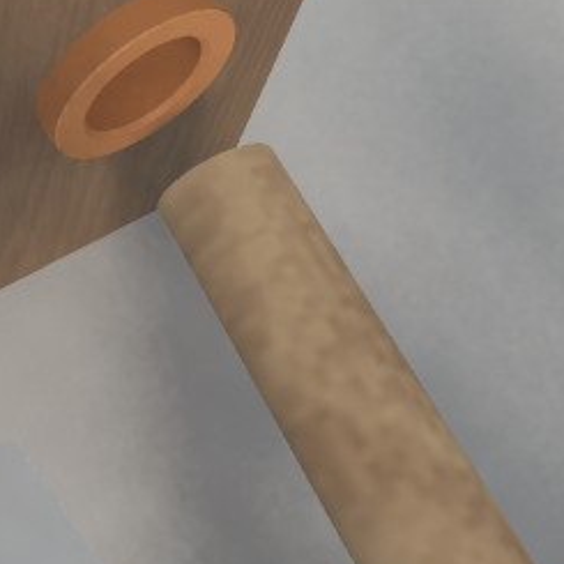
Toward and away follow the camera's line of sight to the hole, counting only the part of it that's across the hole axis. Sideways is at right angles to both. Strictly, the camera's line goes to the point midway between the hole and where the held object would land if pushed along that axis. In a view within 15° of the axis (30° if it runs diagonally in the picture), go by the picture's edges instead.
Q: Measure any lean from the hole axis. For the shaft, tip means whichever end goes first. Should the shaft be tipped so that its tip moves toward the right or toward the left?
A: Its tip should move toward the left.
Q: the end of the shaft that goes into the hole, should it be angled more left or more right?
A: left
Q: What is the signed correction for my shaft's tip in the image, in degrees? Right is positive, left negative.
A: -7.3°
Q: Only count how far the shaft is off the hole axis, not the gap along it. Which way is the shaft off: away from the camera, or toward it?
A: away
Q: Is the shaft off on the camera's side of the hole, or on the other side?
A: the other side
